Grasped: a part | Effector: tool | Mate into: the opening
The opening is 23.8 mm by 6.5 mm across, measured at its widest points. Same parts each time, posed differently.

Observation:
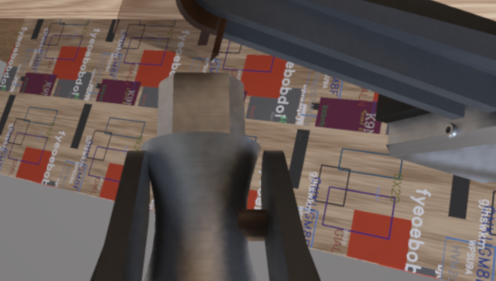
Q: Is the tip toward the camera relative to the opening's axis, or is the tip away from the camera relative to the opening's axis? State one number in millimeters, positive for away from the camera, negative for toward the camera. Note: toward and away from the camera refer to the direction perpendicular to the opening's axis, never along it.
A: 7.4

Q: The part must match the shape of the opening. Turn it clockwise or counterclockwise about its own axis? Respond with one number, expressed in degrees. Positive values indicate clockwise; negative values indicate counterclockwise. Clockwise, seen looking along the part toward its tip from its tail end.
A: 17

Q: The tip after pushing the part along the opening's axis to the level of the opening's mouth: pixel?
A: (204, 64)

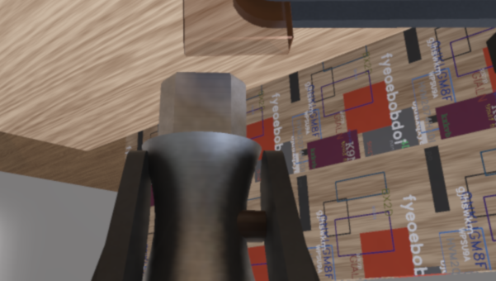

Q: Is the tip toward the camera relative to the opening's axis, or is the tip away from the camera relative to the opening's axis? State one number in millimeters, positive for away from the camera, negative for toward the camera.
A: 12.6

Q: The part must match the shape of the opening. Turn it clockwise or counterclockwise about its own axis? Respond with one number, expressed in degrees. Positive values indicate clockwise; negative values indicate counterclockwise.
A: 0

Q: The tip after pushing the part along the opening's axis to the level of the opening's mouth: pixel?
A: (203, 70)

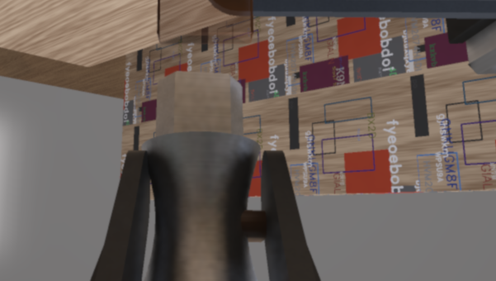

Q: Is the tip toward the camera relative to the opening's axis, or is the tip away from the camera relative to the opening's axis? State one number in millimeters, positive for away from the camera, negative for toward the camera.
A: -5.2

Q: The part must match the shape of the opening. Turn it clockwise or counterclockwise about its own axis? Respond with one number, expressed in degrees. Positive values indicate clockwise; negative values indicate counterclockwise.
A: -7

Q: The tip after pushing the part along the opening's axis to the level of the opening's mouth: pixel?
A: (201, 33)

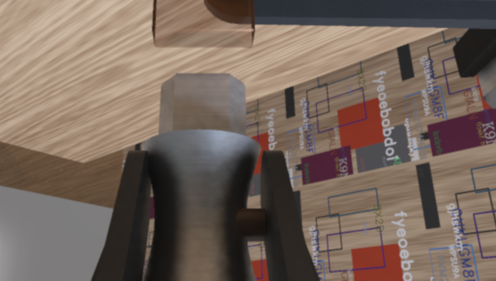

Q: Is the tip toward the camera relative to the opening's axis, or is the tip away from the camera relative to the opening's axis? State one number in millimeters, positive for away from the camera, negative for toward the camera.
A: 6.6

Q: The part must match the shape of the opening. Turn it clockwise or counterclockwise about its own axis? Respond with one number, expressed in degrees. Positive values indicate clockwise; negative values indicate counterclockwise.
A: 2

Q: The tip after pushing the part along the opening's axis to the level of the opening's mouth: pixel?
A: (202, 51)

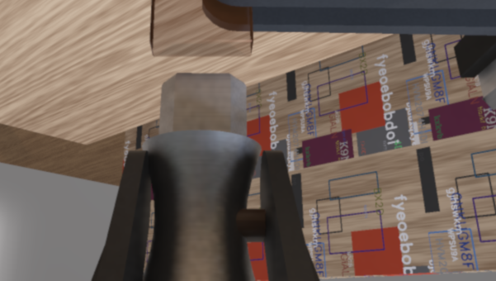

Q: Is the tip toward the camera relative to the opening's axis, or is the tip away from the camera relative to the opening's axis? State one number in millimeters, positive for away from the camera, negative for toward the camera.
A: 5.8

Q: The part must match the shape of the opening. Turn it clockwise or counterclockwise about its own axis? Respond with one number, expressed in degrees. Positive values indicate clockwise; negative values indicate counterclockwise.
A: 2

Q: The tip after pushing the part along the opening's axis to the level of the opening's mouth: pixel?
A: (203, 59)

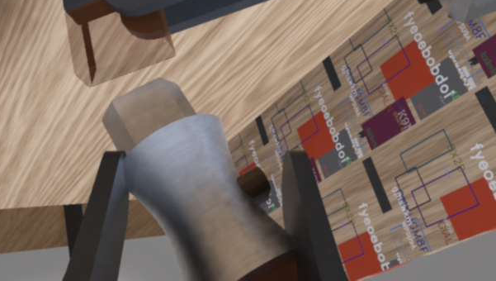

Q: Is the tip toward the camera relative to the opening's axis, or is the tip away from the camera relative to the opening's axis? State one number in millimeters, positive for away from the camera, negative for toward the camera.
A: 3.0

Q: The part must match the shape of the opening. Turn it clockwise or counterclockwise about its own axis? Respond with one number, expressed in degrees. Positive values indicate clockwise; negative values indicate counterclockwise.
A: -14

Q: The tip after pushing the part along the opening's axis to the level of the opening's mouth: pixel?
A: (131, 70)

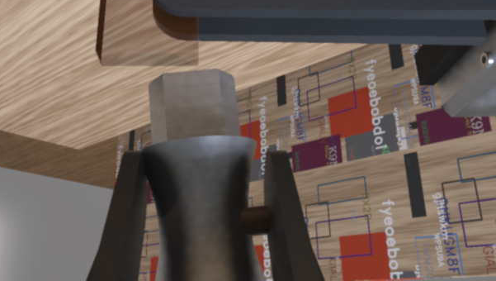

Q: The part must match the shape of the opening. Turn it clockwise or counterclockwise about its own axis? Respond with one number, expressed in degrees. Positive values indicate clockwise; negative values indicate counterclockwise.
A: 0

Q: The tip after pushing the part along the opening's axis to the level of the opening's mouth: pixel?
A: (190, 59)

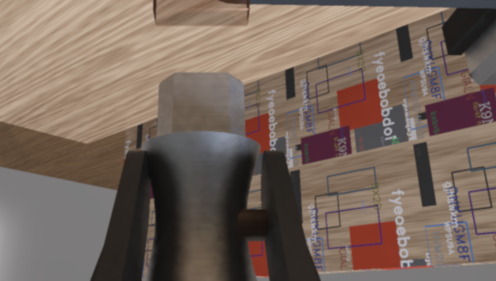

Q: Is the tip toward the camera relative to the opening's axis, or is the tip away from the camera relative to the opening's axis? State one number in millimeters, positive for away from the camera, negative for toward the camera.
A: 0.0

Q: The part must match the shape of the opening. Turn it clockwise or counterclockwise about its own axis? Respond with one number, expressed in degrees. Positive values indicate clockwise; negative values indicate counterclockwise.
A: 0

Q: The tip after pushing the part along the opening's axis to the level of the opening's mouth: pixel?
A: (201, 18)
